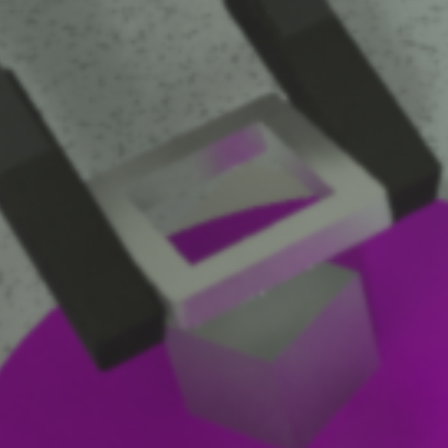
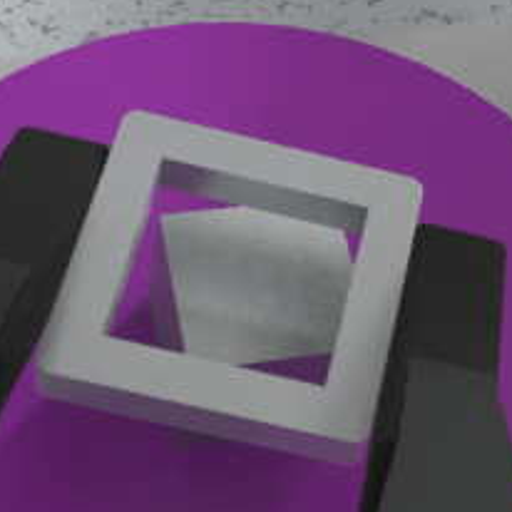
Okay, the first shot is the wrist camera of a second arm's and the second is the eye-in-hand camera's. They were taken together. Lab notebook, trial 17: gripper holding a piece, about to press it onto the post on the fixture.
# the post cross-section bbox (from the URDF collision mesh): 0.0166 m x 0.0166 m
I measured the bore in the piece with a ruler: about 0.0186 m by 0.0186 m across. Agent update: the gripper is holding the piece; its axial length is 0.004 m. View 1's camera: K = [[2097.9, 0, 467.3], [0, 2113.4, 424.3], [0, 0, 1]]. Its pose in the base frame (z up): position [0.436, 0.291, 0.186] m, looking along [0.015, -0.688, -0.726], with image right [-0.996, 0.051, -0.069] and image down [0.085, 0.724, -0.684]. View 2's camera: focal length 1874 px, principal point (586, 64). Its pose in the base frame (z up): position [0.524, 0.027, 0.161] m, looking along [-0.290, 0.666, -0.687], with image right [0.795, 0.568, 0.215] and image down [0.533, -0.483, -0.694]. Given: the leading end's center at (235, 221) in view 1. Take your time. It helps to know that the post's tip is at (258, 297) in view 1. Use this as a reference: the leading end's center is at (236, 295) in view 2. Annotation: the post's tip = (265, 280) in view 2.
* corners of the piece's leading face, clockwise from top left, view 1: (80, 218), (281, 119), (396, 224), (183, 335)
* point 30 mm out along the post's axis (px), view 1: (196, 78)
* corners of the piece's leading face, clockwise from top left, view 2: (123, 136), (417, 208), (359, 470), (29, 395)
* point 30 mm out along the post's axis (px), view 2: (308, 77)
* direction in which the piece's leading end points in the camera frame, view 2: [-0.24, 0.62, 0.74]
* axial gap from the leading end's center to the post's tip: 6.3 mm
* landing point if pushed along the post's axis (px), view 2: (228, 333)
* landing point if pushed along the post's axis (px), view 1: (247, 264)

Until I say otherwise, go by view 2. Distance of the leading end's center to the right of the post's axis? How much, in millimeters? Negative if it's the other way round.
-2.2

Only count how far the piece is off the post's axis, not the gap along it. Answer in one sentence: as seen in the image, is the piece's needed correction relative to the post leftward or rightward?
Its needed correction is rightward.

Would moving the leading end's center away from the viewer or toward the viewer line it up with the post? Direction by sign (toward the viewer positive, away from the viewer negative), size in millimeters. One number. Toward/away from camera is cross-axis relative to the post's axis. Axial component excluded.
-6.2

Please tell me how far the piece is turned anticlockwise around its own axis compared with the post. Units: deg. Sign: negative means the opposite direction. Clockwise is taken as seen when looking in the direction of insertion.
-24

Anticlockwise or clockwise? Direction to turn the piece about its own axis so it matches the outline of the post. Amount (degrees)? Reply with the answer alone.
24° anticlockwise

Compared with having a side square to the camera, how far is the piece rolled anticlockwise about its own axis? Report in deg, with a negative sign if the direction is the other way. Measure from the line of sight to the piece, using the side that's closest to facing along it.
-4
